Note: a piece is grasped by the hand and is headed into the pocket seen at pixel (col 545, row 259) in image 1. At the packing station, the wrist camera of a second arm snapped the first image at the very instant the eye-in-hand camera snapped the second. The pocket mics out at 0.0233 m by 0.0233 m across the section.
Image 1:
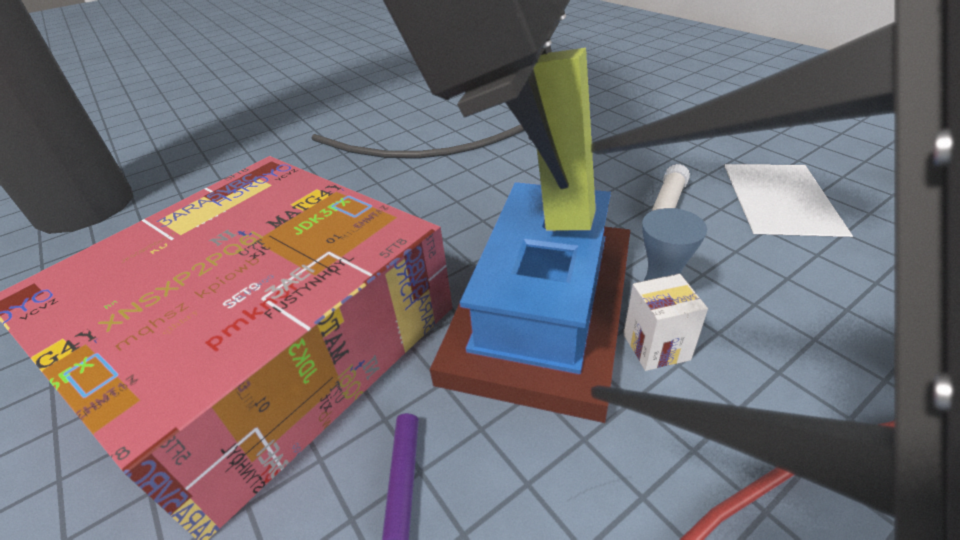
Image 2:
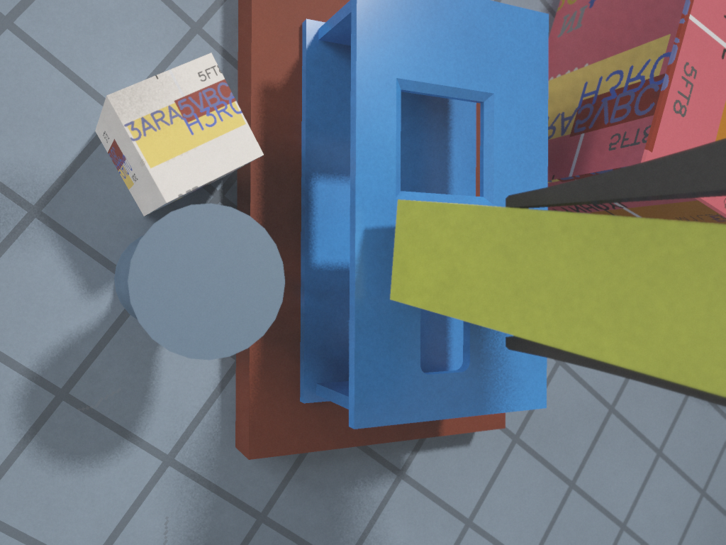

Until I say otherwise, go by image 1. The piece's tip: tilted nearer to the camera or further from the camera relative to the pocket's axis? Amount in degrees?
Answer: Nearer, 9°
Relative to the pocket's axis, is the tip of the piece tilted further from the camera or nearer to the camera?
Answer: Nearer
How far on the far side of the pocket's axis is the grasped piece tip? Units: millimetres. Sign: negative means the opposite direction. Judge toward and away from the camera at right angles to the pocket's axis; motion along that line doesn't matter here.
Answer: 24.0
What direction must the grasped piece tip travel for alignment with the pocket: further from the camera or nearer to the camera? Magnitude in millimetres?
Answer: Nearer, 24.0 mm
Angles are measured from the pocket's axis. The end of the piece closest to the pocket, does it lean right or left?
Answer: It leans right.
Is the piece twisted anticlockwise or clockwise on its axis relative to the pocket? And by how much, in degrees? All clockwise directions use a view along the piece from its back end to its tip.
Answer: 0°
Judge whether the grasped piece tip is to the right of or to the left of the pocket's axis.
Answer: Right
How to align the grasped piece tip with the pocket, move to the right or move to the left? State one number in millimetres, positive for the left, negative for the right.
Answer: 11.5
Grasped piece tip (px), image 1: (571, 220)
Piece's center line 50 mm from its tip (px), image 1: (562, 120)
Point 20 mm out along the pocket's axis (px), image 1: (546, 225)
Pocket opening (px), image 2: (446, 143)
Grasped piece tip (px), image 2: (431, 250)
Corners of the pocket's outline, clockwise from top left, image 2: (404, 87), (487, 100), (486, 196), (403, 190)
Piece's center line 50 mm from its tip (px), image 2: (636, 285)
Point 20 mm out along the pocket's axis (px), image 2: (500, 126)
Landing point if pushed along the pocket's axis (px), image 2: (417, 251)
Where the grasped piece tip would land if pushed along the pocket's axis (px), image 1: (570, 230)
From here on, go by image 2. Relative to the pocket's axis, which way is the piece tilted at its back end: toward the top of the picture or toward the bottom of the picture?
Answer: Down
